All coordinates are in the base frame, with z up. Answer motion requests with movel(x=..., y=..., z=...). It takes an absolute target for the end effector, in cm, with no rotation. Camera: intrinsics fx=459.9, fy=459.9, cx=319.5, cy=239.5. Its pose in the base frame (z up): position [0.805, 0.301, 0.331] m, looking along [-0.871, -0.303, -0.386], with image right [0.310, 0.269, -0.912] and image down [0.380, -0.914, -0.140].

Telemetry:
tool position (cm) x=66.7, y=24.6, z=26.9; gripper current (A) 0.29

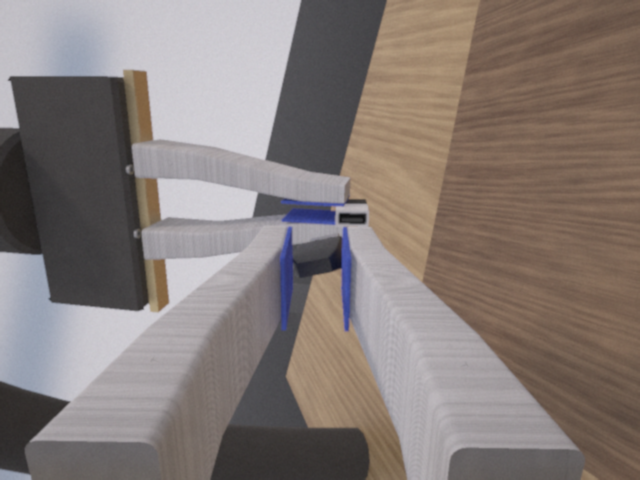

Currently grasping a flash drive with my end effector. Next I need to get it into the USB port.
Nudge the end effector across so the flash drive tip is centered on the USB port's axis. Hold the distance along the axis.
movel(x=67.1, y=25.1, z=25.9)
